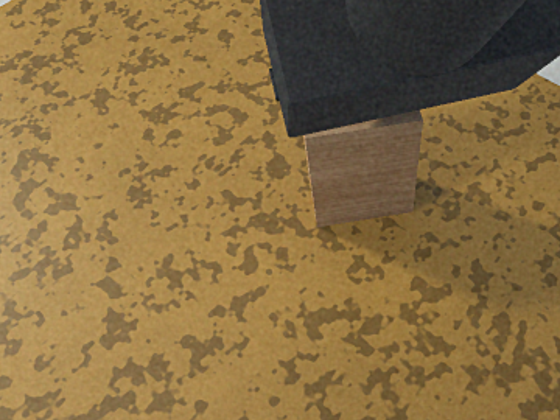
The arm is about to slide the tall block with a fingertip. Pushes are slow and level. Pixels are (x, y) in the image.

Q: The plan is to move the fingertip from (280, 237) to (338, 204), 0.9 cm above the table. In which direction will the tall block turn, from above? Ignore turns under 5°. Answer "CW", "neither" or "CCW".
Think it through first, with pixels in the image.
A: In the image, it goes mostly right.
The center of mass is at (359, 157). Projected to the push's height, it's at (360, 190).
The push's line passes through the center of mass.
Pushing right, through the center of mass, slides it with almost no turn.
Answer: neither
